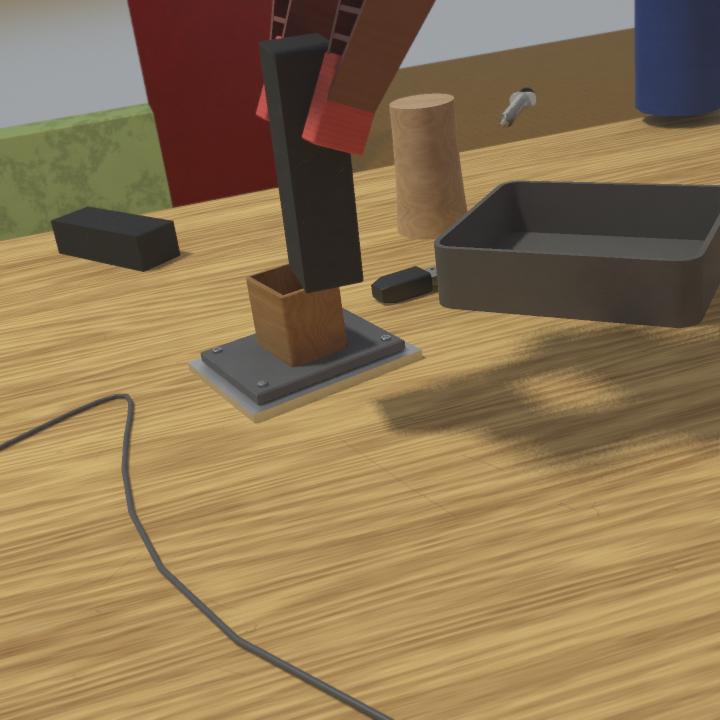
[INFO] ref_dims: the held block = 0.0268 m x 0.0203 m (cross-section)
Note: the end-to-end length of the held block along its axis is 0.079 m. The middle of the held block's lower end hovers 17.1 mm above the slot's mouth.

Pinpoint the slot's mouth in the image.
[291, 277]
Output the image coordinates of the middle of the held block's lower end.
[325, 274]
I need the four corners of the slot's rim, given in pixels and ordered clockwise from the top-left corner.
[249, 276], [298, 260], [333, 278], [283, 295]
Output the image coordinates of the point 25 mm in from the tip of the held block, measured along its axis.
[317, 206]
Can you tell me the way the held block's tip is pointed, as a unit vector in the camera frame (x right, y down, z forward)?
[0.09, 0.88, 0.46]
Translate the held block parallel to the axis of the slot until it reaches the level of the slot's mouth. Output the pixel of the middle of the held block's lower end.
[332, 319]
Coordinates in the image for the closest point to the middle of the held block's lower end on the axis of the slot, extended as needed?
[284, 237]
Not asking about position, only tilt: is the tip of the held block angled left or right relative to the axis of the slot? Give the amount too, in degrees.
1° left
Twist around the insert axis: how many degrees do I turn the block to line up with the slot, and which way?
16°, counterclockwise
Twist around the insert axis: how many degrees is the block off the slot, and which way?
16°, clockwise
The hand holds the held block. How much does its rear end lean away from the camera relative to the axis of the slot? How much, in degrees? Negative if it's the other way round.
-2
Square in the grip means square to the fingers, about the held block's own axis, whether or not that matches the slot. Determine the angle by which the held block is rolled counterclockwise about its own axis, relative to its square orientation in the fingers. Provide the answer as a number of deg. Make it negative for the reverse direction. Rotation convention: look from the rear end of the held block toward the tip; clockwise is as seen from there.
-11
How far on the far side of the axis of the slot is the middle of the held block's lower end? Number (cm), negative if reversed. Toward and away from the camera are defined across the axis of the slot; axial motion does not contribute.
-4.8
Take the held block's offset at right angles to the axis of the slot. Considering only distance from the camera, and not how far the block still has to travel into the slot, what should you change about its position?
Move it farther from the camera
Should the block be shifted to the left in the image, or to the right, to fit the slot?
It should be shifted to the left.
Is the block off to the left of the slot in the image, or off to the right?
It's off to the right.
